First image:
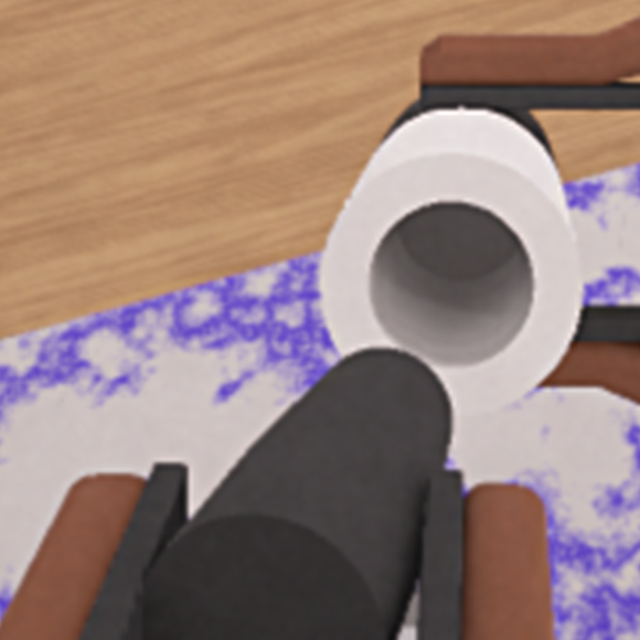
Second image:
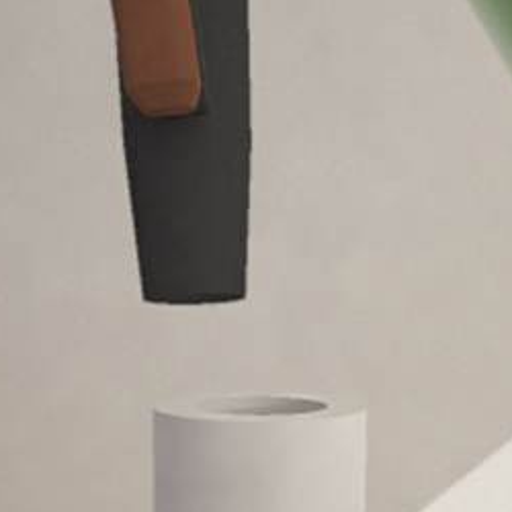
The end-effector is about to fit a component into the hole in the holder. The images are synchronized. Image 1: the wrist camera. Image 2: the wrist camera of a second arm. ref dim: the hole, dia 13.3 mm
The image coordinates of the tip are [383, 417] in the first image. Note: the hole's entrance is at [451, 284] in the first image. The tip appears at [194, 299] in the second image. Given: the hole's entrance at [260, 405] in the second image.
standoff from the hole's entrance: 10.2 mm

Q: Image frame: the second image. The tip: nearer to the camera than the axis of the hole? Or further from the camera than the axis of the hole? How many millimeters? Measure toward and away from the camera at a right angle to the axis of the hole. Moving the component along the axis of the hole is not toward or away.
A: 5.7 mm further

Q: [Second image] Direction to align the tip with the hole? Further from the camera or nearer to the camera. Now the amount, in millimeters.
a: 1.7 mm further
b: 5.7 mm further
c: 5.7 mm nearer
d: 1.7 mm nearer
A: c

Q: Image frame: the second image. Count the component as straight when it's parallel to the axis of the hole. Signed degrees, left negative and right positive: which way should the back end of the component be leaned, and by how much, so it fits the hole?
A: +2.7°
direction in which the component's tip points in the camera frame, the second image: [0.05, 1.00, -0.01]
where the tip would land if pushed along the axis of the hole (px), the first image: [392, 377]

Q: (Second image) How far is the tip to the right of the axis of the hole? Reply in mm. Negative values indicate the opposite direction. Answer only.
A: -6.6

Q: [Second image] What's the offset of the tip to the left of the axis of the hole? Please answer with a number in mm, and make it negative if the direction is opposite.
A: 6.6
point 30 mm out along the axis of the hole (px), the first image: [436, 394]
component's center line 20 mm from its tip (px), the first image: [315, 539]
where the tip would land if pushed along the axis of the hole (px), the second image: [195, 397]

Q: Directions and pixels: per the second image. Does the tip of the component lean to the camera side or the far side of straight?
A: It leans to the camera side, by 8.1°.

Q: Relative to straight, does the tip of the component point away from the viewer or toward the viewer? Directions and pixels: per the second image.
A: toward

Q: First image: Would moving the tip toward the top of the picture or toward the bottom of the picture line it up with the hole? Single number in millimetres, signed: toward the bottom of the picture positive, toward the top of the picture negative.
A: -7.4

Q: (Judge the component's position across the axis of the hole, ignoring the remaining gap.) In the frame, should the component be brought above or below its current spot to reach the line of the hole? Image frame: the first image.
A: Above
